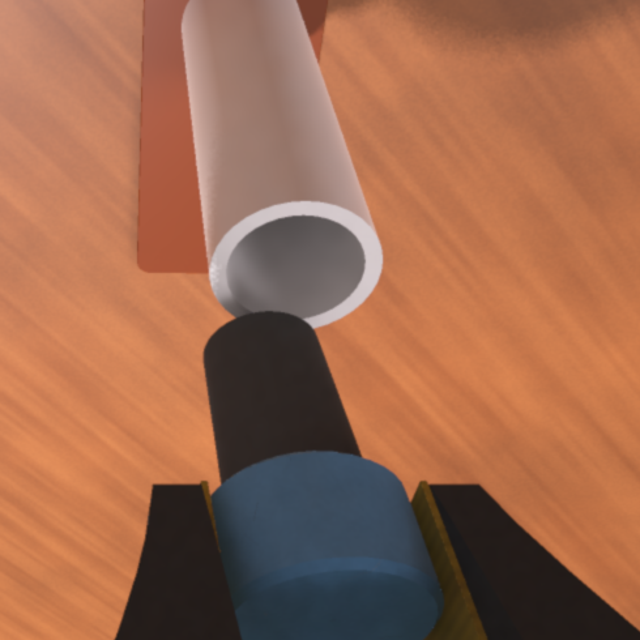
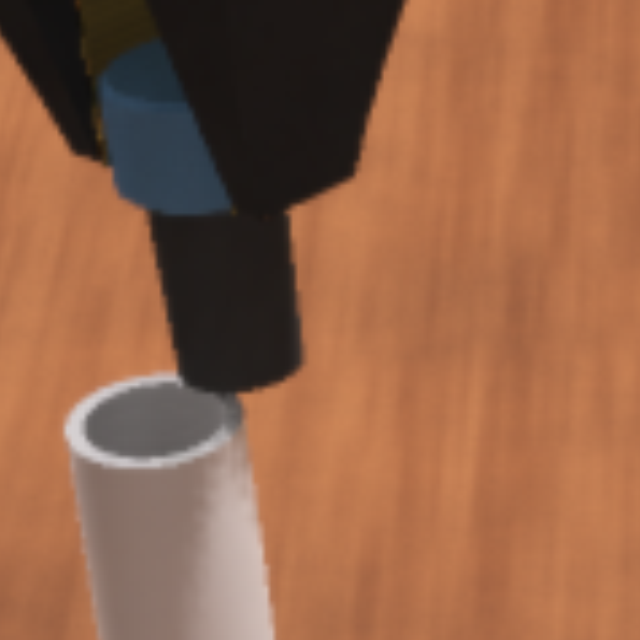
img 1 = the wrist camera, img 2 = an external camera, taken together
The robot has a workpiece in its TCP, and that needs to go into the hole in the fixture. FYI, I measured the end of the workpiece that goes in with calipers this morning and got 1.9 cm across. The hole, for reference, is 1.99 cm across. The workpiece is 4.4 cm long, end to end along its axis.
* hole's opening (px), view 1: (294, 269)
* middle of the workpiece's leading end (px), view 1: (260, 352)
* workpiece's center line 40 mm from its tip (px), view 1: (321, 592)
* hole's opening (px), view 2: (154, 420)
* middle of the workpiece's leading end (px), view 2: (241, 365)
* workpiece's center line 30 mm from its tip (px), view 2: (210, 164)
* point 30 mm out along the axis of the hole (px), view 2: (126, 228)
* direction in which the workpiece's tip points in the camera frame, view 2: [0.11, 0.86, 0.50]
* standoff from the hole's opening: 3.7 mm
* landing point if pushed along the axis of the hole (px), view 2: (244, 388)
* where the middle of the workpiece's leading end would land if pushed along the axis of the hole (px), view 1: (257, 335)
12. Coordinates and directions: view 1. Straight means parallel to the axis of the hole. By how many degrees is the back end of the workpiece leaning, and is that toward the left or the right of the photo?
4°, toward the right.
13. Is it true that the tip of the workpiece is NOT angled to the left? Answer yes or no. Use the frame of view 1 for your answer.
no
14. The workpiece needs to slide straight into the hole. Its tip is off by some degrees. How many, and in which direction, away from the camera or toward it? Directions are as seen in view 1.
3 degrees, toward the camera.
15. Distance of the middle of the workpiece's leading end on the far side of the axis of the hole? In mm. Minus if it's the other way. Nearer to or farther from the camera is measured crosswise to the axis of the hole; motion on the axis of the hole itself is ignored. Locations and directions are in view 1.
11.9
